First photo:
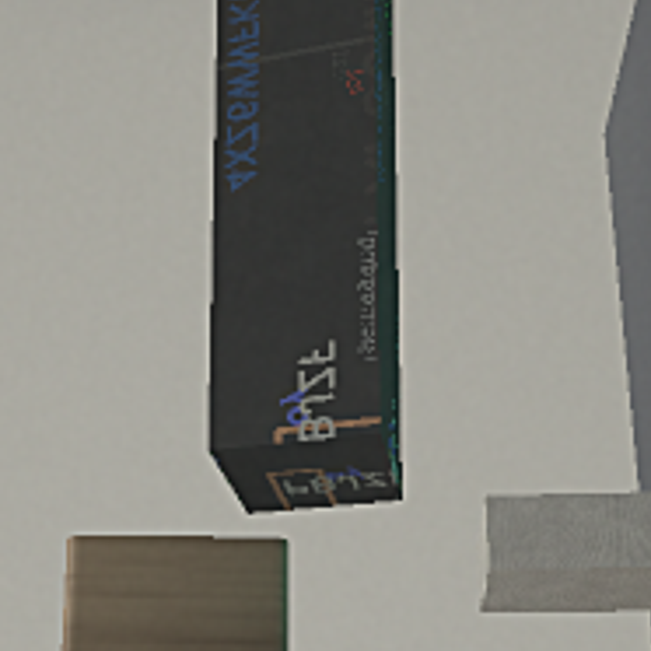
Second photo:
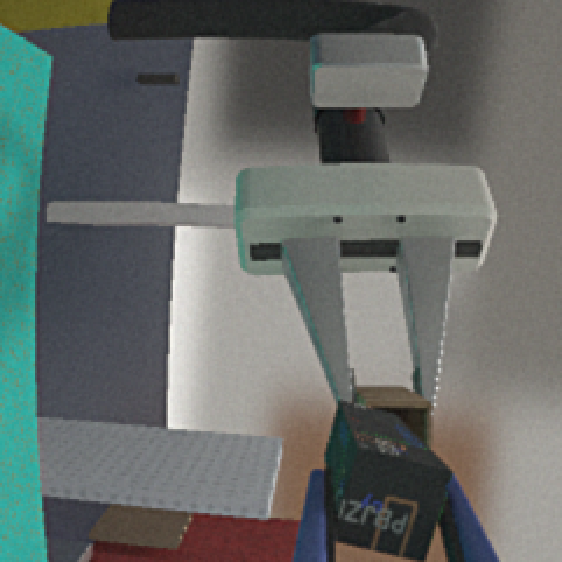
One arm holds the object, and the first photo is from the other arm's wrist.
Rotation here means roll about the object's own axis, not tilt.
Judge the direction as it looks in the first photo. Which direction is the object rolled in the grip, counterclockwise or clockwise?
Counterclockwise
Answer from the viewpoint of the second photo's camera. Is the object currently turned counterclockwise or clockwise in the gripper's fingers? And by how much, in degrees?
Clockwise, 15°
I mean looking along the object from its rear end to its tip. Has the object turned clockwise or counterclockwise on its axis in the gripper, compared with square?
Clockwise
